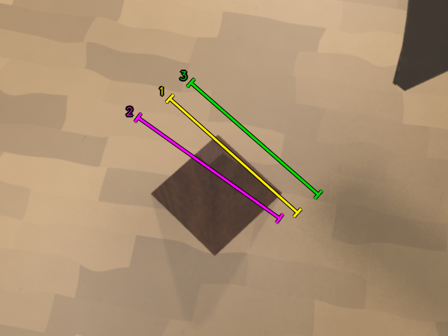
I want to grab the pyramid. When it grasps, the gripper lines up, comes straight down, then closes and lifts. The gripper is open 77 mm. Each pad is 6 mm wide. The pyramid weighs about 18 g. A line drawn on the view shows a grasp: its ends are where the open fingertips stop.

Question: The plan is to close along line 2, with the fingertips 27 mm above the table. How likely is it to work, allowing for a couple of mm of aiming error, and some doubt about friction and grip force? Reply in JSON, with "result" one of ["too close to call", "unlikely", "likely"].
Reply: {"result": "likely"}
